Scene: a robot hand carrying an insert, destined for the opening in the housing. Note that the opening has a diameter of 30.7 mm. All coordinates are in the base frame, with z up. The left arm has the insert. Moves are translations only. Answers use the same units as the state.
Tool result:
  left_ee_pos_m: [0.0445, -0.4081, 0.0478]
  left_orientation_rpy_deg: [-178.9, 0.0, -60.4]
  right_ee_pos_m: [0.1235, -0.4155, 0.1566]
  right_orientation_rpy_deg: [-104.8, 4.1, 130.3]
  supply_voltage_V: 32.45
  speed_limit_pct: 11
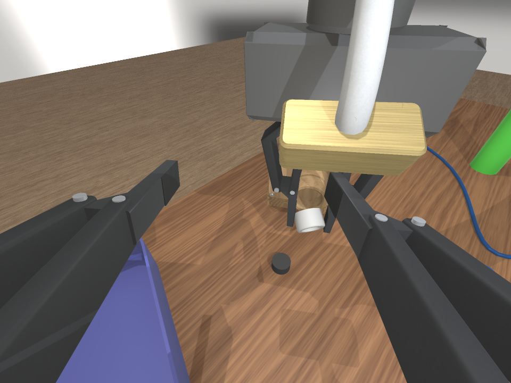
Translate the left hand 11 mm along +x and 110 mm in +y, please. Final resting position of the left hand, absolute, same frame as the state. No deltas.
[0.0555, -0.2981, 0.0478]
